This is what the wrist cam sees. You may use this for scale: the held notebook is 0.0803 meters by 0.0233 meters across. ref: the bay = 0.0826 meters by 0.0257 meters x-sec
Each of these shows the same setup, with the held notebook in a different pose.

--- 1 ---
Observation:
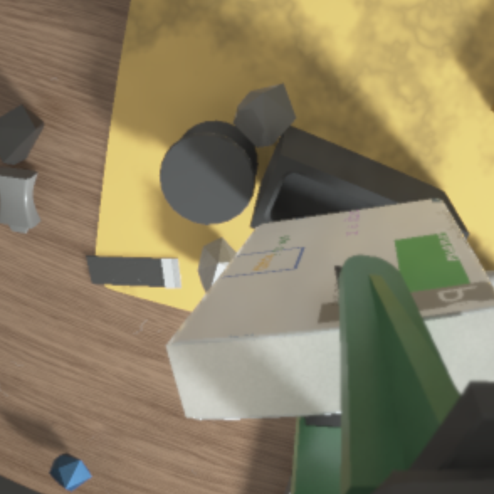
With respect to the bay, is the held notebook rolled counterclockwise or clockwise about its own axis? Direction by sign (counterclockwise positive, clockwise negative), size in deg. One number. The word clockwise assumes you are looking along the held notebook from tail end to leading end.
34.0
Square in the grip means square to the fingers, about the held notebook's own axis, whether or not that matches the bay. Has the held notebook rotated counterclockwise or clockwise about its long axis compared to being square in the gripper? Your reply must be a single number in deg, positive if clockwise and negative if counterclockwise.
-25.3
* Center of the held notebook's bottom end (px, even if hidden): (352,237)
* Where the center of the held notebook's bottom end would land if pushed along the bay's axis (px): (350,224)

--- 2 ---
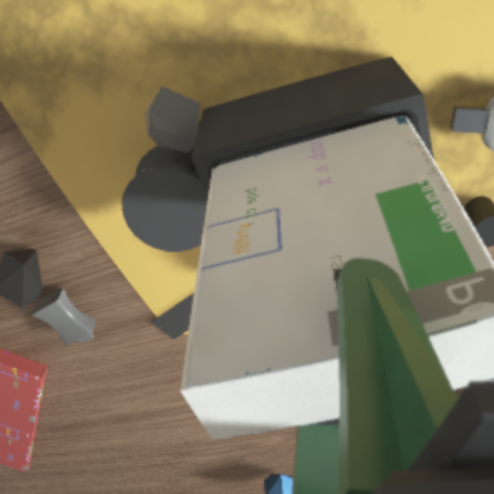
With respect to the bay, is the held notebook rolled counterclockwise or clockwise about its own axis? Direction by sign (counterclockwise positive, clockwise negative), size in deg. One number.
0.0
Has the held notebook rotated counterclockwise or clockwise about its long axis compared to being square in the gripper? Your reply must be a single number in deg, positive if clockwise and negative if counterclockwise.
-27.6
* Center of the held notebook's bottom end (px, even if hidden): (316,165)
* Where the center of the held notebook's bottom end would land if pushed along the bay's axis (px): (316,165)

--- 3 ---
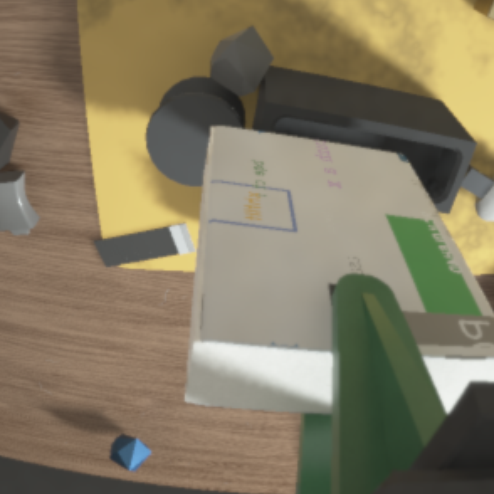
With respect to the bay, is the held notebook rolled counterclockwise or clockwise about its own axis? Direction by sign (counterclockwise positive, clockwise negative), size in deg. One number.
0.0
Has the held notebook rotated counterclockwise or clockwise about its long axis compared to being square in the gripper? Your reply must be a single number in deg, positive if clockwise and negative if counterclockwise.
0.0
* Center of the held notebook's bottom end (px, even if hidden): (307,165)
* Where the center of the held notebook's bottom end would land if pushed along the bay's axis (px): (305,152)

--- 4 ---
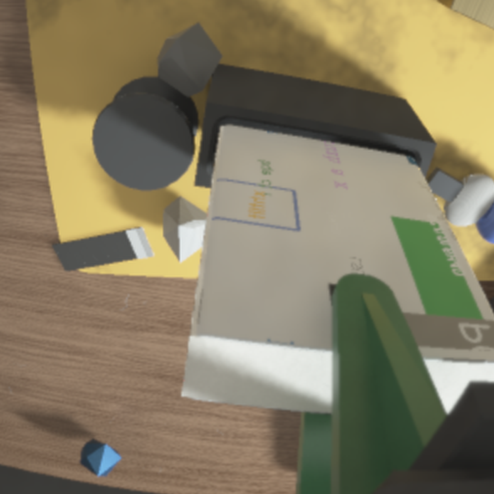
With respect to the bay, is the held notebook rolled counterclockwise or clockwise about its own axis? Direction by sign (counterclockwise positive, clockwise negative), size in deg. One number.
0.0
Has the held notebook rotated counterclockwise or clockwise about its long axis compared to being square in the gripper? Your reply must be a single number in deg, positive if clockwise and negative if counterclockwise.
0.0
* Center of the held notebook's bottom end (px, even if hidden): (316,166)
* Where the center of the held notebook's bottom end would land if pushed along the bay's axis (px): (315,164)

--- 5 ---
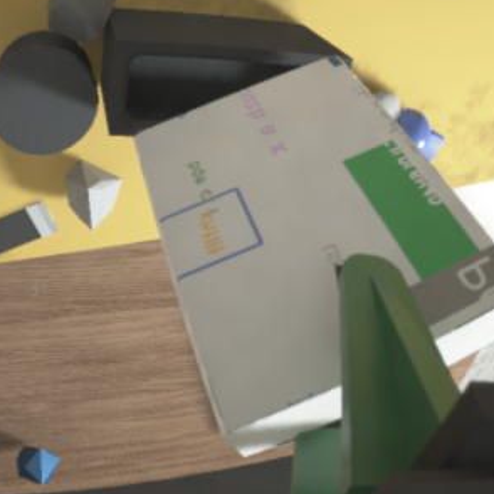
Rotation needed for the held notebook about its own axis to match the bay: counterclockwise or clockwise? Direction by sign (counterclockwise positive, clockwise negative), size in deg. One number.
-27.6
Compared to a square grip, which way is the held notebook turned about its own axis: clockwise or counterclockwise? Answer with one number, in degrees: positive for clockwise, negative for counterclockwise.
-27.8
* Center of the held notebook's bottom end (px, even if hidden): (244,116)
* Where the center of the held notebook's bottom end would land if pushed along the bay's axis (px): (235,103)

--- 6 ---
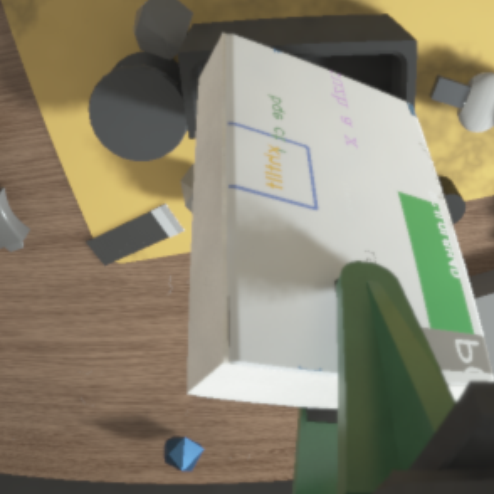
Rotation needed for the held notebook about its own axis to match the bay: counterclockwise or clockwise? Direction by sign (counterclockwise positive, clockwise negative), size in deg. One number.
29.2
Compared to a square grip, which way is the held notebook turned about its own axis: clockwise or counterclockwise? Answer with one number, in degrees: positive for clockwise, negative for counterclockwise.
13.9
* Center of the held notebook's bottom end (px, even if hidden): (313,92)
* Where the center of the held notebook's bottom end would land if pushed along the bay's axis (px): (308,77)

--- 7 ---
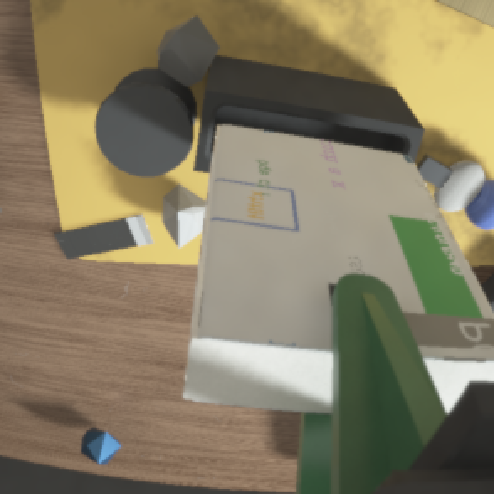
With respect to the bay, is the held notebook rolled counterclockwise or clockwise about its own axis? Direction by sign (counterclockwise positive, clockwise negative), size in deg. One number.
0.0
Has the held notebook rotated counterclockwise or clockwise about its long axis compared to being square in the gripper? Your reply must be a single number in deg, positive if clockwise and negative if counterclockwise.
0.0
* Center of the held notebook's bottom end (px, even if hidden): (312,165)
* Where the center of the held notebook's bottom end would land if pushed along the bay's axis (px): (309,150)

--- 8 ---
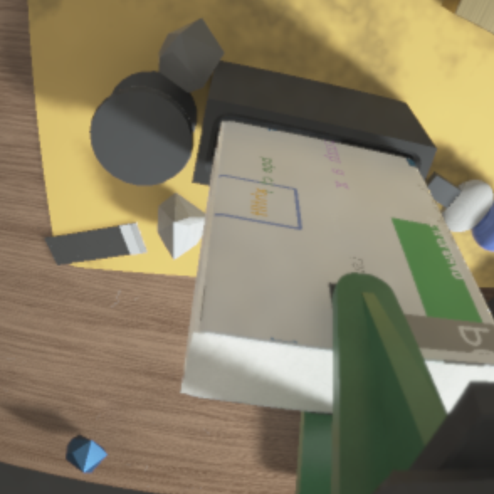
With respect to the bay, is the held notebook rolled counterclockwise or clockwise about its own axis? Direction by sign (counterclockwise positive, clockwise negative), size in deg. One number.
0.0
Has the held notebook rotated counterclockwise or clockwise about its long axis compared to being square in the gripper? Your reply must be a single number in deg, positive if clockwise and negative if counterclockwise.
2.1
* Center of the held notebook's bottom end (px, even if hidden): (315,165)
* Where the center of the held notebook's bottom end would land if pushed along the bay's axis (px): (315,165)
